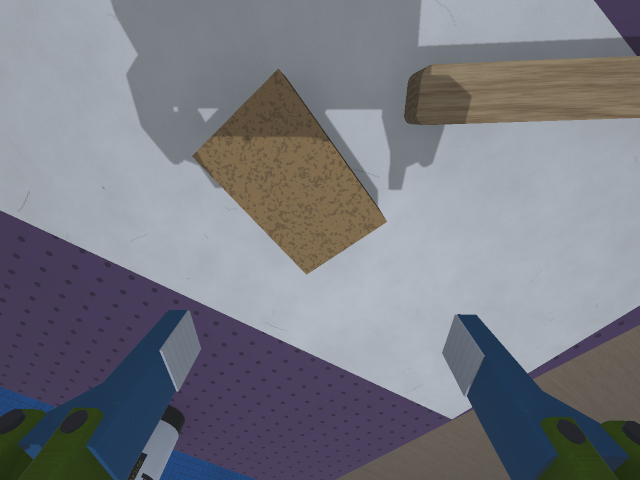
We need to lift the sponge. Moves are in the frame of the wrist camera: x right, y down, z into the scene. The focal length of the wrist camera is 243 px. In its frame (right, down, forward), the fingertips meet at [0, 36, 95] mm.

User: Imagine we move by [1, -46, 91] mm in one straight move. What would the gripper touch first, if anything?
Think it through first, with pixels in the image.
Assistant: Path of the gripper's tip: [321, 332] to [322, 227]
Height above the table: 93 mm to -9 mm
After 93 mm, a finger hits the table at [388, 245].
Answer: The table

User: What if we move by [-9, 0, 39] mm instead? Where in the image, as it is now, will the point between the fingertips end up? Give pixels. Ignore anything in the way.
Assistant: [303, 305]

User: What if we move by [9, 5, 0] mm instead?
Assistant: [345, 346]

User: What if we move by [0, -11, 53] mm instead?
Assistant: [320, 281]

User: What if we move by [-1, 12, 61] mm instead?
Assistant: [318, 315]
